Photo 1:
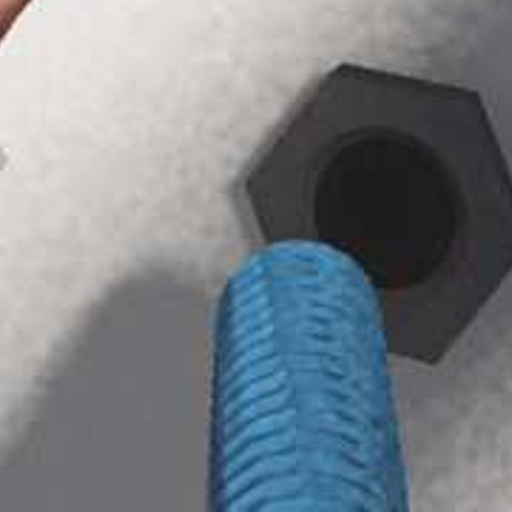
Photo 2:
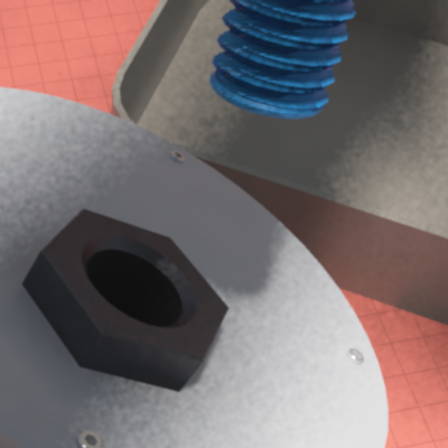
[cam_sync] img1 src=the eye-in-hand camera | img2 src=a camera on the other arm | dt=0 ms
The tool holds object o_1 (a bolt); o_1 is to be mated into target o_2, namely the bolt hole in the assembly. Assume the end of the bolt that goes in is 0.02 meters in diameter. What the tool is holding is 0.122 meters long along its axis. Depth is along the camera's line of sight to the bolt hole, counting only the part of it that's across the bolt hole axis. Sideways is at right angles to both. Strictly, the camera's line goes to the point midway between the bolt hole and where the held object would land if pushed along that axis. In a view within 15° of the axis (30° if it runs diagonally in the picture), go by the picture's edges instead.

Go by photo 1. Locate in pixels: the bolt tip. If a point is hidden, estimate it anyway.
(298, 319)
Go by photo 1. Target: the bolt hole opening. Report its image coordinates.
(380, 217)
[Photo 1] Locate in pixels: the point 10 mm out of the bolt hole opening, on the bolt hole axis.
(365, 236)
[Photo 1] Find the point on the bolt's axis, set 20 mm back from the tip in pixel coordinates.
(302, 413)
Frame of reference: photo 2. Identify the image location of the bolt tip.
(265, 95)
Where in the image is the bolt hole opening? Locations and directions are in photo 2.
(140, 279)
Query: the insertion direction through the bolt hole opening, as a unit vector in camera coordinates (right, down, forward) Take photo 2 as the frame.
[-0.46, 0.70, 0.54]
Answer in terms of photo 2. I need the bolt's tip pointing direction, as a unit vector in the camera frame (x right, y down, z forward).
[-0.17, 0.82, 0.55]
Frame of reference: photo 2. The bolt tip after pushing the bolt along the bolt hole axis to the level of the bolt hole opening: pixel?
(142, 277)
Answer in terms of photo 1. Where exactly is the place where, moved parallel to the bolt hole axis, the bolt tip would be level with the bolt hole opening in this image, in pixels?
(375, 221)
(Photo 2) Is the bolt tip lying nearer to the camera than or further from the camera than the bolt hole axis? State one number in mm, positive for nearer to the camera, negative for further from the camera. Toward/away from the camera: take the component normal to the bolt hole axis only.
-1.0
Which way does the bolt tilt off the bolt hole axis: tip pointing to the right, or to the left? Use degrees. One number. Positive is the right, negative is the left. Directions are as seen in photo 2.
18
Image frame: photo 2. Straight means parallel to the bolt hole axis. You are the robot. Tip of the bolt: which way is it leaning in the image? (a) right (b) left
a
